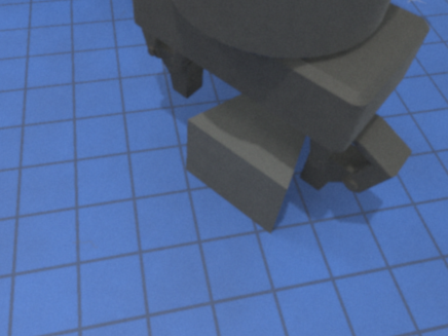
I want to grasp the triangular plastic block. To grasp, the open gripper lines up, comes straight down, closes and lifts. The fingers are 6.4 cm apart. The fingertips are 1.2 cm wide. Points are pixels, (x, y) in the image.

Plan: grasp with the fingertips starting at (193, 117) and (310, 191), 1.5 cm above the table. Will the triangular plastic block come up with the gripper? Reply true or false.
true
